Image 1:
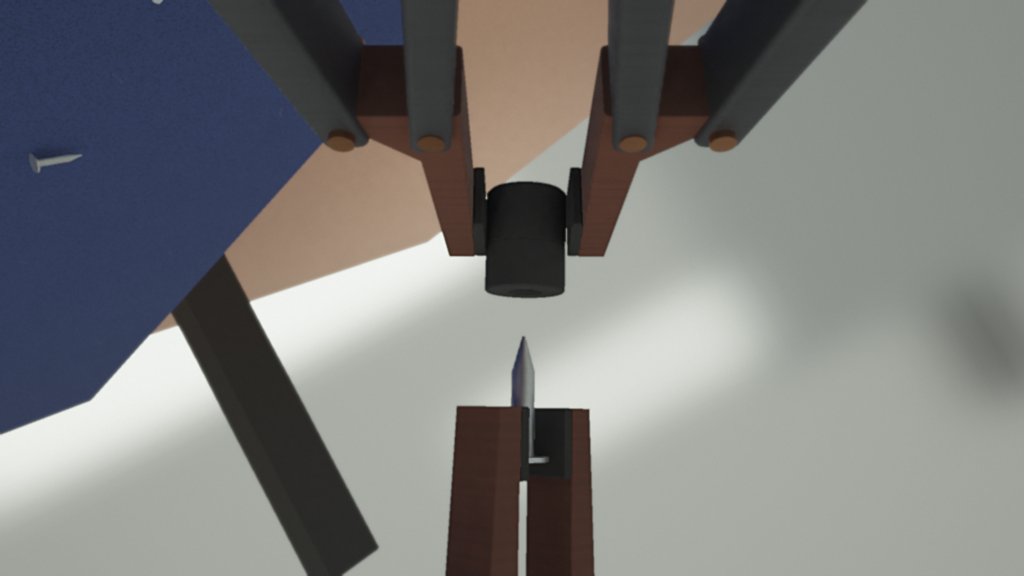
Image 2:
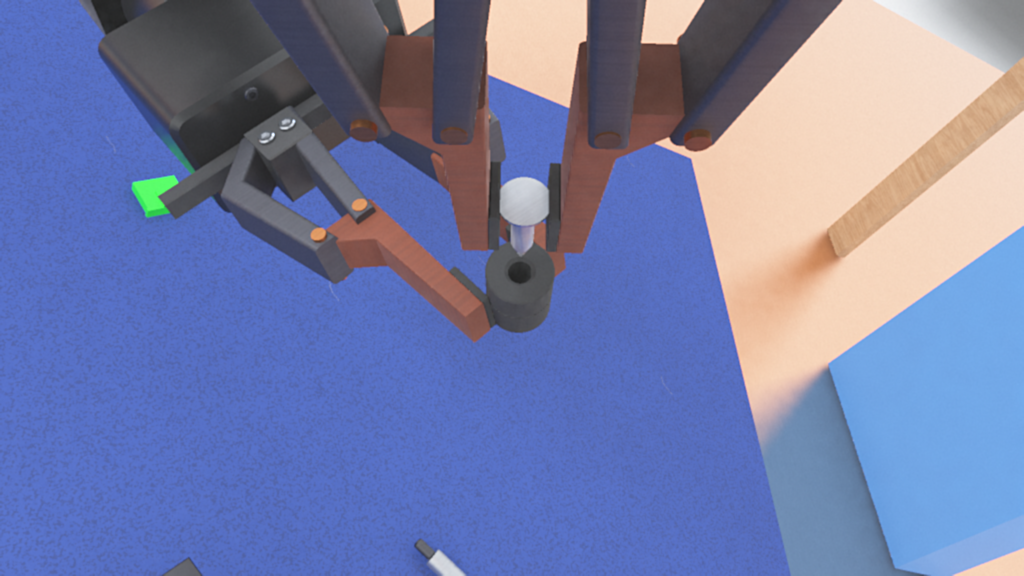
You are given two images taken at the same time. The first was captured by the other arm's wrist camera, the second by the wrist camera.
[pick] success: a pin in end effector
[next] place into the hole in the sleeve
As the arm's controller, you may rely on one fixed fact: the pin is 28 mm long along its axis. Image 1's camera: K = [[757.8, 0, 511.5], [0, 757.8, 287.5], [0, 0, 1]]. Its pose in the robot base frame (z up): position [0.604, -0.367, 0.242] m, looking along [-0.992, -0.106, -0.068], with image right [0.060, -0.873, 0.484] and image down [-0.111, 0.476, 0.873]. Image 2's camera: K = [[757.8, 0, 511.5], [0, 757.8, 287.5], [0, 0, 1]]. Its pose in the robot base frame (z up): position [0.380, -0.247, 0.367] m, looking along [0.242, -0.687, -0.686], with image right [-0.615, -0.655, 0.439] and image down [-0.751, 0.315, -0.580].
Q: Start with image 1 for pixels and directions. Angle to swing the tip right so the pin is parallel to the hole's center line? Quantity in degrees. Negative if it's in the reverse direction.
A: 0
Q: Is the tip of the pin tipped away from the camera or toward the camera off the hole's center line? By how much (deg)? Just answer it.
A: 0 deg
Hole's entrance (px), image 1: (524, 292)
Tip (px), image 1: (523, 336)
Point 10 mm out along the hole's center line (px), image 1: (523, 335)
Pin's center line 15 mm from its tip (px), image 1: (522, 402)
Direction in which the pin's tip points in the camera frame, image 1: [0.02, -0.99, 0.16]
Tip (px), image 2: (520, 255)
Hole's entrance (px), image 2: (520, 271)
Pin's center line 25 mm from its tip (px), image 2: (524, 207)
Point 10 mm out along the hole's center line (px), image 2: (520, 255)
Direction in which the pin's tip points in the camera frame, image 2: [-0.02, 0.38, 0.92]
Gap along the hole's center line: 10.1 mm
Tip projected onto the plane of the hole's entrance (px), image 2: (520, 271)
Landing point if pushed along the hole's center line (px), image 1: (524, 292)
